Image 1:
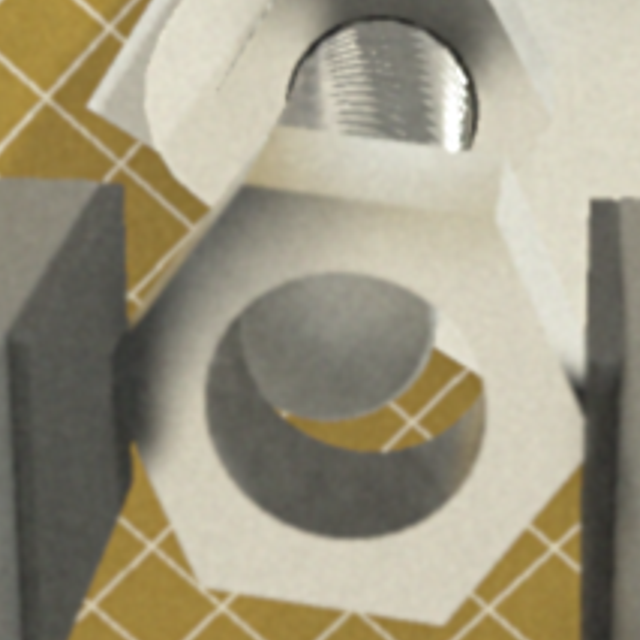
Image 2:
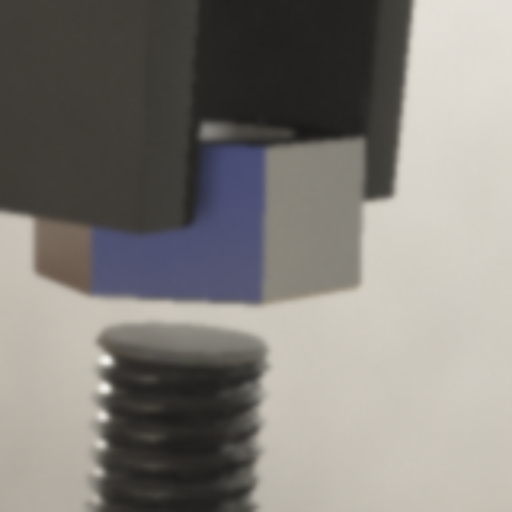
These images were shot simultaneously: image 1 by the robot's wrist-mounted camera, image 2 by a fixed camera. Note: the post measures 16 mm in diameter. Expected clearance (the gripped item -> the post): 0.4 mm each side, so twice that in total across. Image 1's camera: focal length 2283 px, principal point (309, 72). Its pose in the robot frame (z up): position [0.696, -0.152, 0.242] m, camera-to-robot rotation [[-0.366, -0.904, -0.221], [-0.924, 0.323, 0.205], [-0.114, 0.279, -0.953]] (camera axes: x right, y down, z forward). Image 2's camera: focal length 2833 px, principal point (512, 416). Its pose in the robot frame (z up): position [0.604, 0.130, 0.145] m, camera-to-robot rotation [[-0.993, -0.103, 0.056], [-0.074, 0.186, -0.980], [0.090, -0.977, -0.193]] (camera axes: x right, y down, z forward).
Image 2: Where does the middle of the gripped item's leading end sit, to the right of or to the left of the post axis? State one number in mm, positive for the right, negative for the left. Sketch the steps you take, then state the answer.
Leading end at (196, 281), post at (183, 337)
Gap along the axis ≈ 4.5 mm
Pushed straight on, it lands at (193, 330)
Its miss has a component of 9.0 px to the right
Scale that way ≈ 11.22 px/mm
Offset = 9.0 / 11.22 = 0.8 mm
Final answer: 0.8
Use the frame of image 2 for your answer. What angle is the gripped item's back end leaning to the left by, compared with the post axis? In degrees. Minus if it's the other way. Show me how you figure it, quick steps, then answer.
Leading end at (196, 281)
10 mm back along its center line: (198, 170)
If it were straight, that would be at (204, 171)
The difference has a component of 5.4 px to the left
At about 11.26 px/mm, that's 5.4 / 11.26 = 0.5 mm
Its back end leans asin(0.5 / 10) = 3° that way, so its leading end points to the right
Final answer: 3
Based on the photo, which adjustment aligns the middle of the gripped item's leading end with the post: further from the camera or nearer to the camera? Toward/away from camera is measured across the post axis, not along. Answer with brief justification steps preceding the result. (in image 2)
Image 2: leading end at (196, 281), post at (183, 337)
Image 1: leading end at (368, 329), post at (322, 317)
Let g be the gap along the axis, d the offset away from image 2's camera, and s the offset to the right in image 2
s ≈ 0.8 mm
In image 2 it looks 5.1 mm out along the axis: 0.98 g + 0.17 d = 5.1
In image 1 it looks -0.1 mm out along the axis: 0.39 g - 0.66 d + 0.63 s = -0.1
Solving: g = 4.6 mm, d = 3.6 mm
Final answer: nearer
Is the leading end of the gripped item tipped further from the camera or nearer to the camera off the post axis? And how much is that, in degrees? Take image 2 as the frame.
nearer, 1°
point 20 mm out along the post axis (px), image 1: (285, 448)
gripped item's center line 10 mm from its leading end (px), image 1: (351, 385)
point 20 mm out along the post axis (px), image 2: (199, 113)
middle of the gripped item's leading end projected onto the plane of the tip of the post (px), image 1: (374, 303)
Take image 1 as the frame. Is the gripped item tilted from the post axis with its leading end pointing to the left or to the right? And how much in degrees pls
right, 1°
